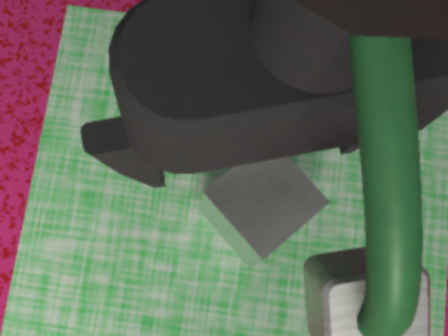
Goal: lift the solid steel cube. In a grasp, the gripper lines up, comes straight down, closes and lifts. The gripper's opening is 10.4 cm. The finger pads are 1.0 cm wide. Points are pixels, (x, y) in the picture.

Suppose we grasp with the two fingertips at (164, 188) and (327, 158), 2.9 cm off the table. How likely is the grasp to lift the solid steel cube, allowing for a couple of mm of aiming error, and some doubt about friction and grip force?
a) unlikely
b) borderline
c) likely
a
